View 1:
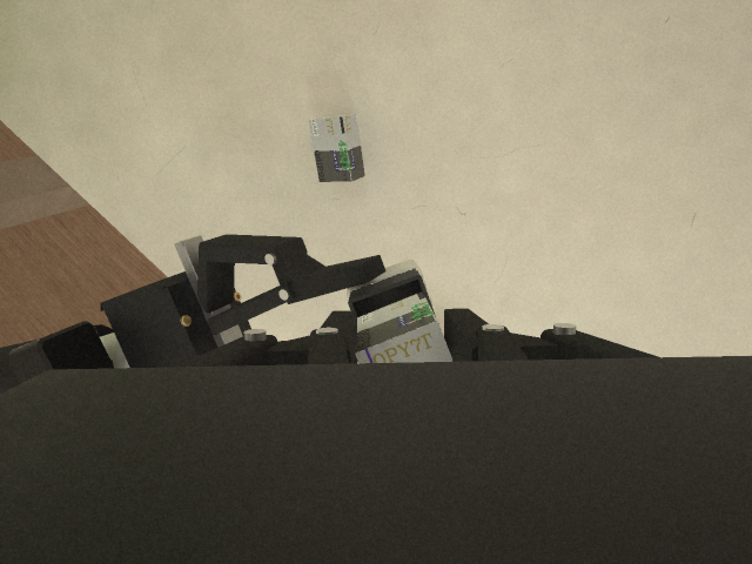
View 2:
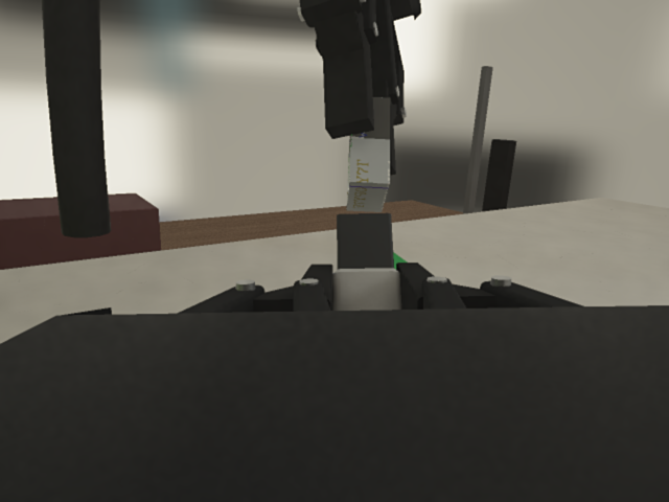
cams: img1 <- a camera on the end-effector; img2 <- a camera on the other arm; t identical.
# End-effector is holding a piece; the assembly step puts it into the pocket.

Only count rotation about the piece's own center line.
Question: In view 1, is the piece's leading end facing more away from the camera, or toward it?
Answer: away
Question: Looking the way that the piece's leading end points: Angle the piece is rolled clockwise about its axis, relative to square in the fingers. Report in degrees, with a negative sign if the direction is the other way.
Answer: -21
